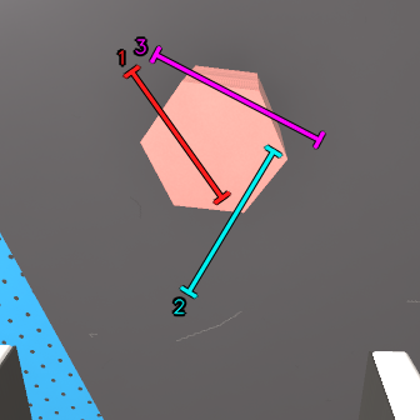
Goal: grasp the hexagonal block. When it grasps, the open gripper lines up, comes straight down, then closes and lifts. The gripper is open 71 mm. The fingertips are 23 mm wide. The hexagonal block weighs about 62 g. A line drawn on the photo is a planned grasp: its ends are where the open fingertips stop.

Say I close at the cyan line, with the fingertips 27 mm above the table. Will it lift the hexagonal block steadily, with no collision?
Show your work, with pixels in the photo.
Open fingertips: (188, 292) and (273, 151)
Way in: a finger hits the hexagonal block at (281, 165).
Answer: No.
